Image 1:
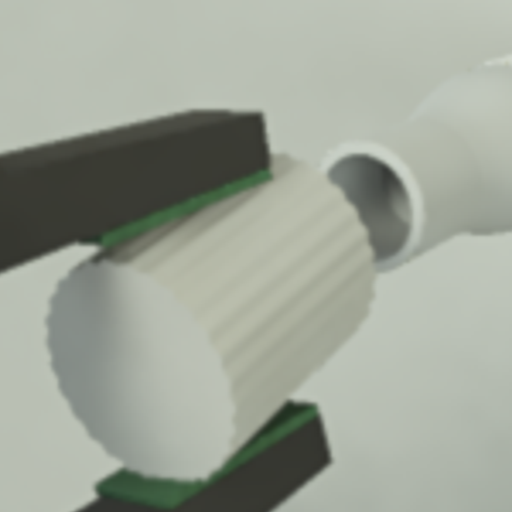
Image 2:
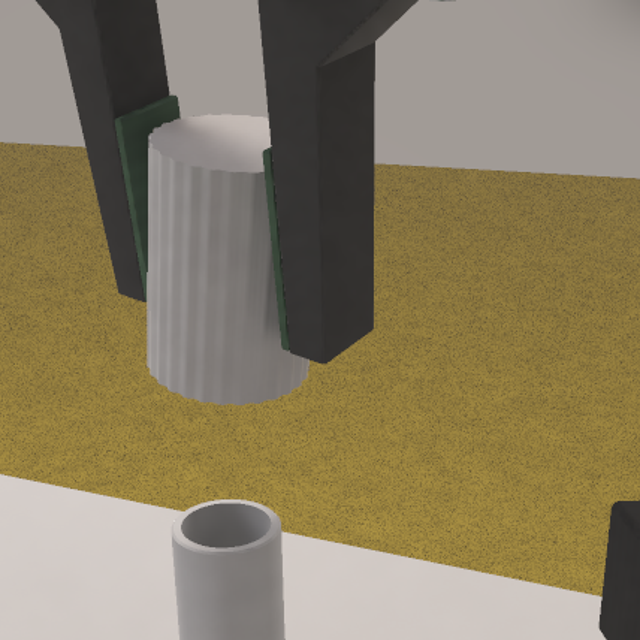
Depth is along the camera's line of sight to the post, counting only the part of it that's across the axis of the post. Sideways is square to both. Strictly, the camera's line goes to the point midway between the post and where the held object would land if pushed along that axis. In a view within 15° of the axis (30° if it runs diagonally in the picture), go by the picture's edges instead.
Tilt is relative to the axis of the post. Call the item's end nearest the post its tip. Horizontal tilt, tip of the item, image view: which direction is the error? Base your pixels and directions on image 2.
Left
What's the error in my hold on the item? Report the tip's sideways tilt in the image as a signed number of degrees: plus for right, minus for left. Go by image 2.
-4.9°
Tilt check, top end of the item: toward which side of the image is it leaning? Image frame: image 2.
Right
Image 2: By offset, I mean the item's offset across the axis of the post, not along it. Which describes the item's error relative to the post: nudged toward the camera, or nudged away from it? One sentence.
It's nudged away from the camera.
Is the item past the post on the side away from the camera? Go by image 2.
Yes
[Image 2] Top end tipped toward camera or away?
toward
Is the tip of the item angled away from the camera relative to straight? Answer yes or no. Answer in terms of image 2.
yes
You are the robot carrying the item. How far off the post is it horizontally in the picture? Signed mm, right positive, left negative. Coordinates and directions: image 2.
+1.4 mm
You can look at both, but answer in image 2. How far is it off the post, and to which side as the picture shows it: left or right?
1.4 mm to the right
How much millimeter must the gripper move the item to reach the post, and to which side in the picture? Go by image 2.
1.4 mm to the left
